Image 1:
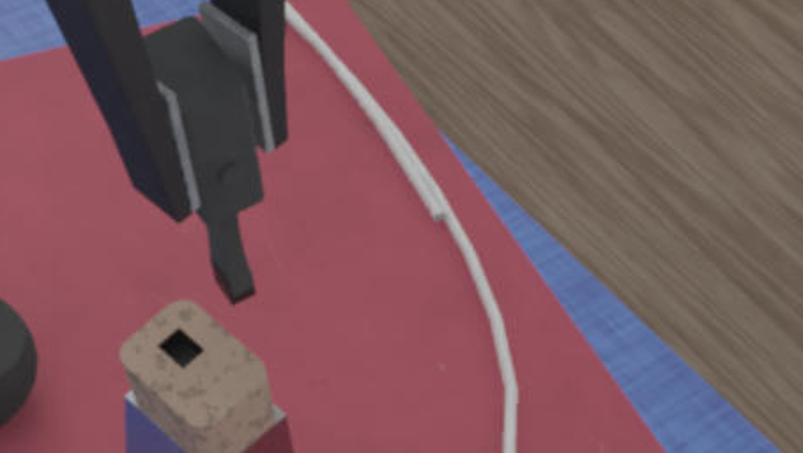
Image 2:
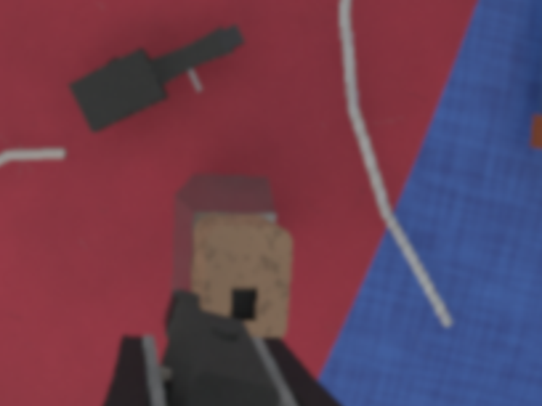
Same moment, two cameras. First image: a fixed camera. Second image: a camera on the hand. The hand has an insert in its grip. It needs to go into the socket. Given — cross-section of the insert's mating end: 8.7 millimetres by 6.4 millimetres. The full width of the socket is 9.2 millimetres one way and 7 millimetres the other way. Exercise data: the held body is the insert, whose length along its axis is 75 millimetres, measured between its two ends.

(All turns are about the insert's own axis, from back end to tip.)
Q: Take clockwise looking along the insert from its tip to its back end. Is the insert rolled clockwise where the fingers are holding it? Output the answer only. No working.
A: no
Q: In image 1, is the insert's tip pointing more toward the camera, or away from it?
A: away
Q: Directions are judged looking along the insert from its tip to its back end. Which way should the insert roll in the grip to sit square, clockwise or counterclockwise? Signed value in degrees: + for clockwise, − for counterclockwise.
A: 14.3
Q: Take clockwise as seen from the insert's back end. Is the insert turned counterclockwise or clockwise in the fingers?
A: clockwise
